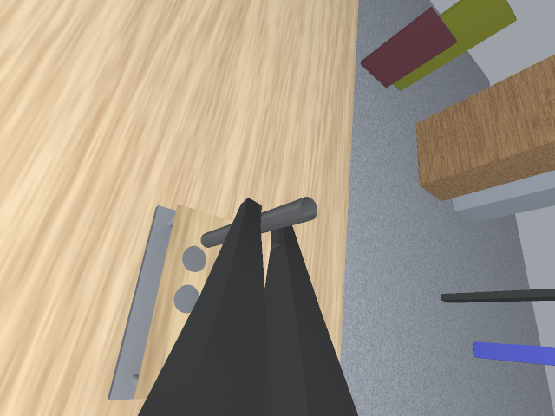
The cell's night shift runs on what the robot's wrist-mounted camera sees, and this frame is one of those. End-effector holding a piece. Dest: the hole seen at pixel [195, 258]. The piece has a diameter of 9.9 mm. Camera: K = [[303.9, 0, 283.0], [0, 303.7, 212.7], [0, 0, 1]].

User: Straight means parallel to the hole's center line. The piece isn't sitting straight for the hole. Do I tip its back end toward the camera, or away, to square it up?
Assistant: Away
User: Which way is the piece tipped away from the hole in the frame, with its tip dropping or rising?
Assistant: rising
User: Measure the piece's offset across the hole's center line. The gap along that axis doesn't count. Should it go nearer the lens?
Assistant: Yes
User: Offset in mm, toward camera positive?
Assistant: -7.5 mm
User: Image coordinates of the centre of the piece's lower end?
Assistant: (207, 240)
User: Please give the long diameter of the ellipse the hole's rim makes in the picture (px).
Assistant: 26
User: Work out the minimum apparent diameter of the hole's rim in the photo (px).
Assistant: 25
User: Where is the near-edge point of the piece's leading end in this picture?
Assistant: (201, 242)
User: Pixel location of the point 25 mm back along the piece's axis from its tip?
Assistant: (225, 234)
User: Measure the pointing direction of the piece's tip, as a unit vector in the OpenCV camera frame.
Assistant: [-0.61, 0.20, 0.77]
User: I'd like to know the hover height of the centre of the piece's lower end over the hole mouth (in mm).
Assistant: 11.7
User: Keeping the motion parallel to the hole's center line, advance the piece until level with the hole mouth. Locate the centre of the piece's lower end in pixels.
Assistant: (200, 243)
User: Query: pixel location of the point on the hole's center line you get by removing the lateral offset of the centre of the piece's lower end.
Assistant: (202, 256)
